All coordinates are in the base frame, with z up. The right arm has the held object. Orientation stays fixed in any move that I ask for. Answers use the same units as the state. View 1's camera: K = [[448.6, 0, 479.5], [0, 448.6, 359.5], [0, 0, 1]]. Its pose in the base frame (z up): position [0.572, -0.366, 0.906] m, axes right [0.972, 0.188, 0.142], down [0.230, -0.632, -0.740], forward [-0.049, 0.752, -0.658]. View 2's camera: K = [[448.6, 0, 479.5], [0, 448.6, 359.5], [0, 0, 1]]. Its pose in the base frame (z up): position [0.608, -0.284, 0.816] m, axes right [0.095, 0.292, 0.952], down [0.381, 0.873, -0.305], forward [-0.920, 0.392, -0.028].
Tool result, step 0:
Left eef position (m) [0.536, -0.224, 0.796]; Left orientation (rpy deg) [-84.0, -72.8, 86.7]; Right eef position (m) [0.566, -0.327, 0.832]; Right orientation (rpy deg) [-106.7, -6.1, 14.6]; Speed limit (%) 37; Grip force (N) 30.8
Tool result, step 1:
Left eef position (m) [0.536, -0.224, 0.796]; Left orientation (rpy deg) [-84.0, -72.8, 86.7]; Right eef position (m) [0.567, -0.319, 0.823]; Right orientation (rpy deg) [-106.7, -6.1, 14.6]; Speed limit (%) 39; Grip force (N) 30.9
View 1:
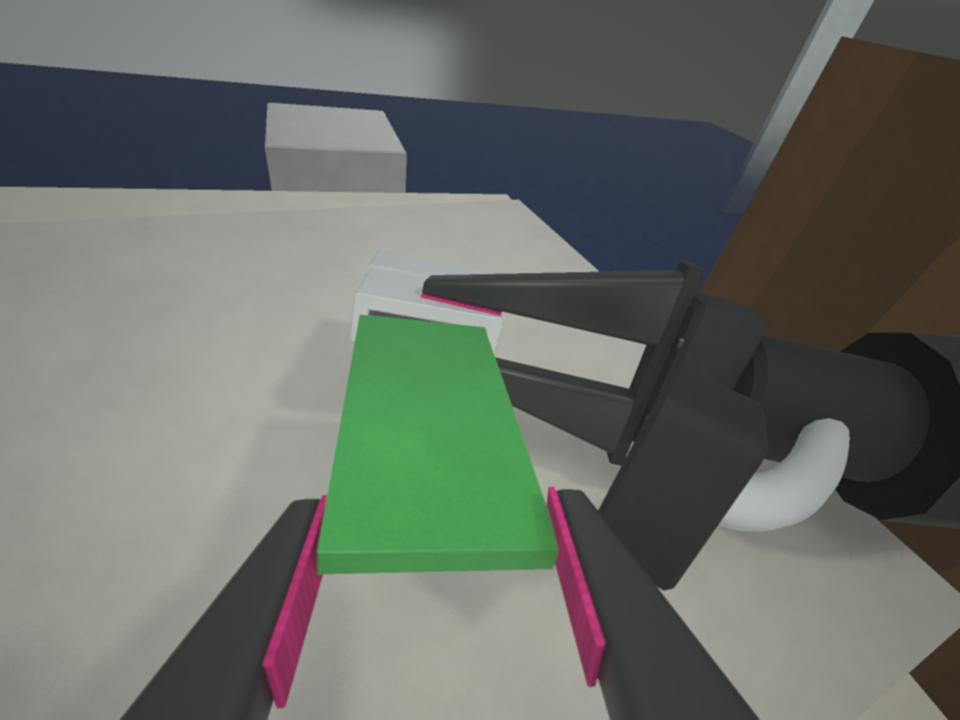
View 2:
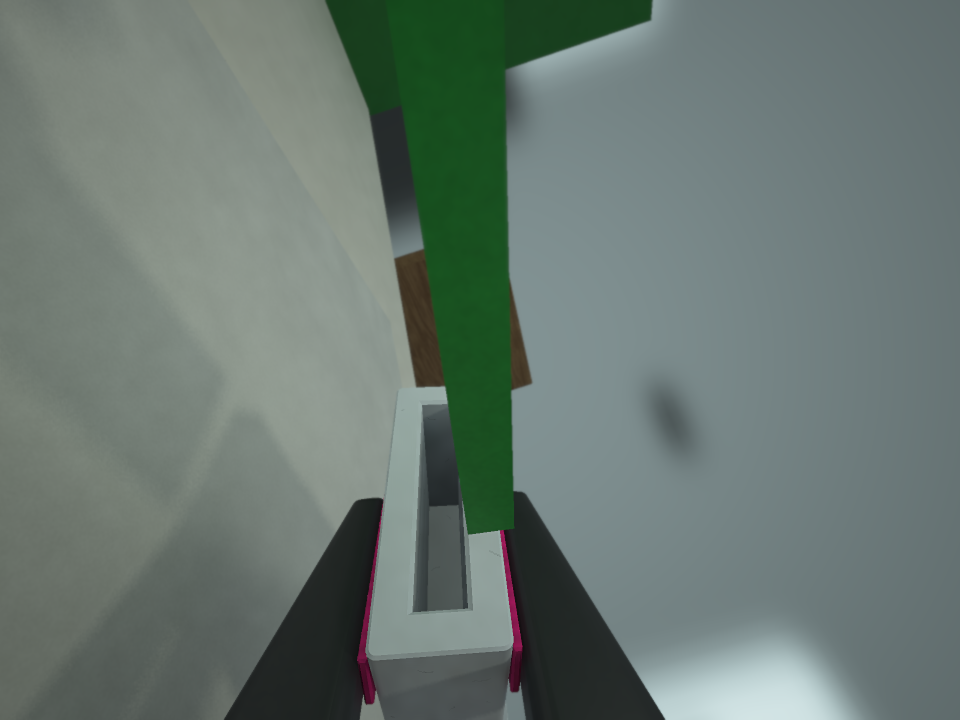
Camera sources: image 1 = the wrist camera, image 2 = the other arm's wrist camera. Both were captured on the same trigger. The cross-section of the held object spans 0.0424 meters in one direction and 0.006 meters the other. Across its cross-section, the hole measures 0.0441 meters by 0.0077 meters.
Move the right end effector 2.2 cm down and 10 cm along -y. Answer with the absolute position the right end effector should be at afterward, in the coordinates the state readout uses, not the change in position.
[0.567, -0.419, 0.801]
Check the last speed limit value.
39%
